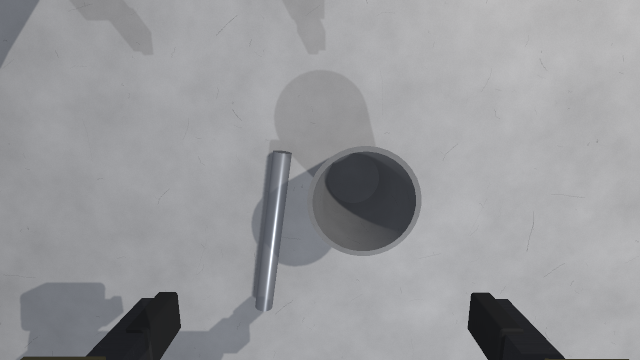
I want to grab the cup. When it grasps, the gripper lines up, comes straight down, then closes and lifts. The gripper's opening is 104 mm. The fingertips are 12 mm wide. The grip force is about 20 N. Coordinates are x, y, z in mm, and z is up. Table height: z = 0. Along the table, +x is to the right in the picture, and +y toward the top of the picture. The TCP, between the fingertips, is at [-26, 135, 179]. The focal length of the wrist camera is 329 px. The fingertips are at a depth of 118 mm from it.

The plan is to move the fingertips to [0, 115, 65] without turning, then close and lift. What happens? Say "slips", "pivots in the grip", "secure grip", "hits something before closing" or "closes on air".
slips

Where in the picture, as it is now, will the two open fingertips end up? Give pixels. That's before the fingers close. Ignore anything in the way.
[286, 238] and [432, 238]

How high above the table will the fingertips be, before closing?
65 mm
